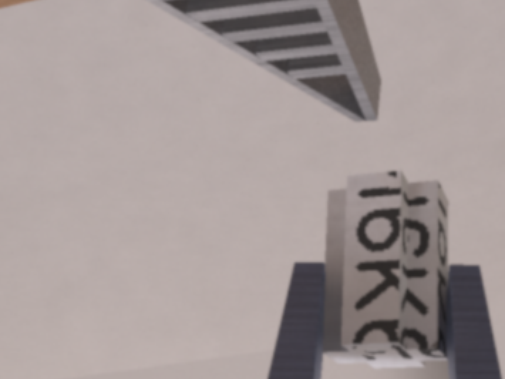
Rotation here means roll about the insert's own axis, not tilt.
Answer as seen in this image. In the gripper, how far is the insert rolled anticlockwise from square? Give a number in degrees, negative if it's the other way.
15.0
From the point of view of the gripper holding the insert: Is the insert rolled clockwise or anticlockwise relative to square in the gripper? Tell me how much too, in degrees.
15.0 degrees anticlockwise
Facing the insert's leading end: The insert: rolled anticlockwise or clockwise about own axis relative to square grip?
clockwise
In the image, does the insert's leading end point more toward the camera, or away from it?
away
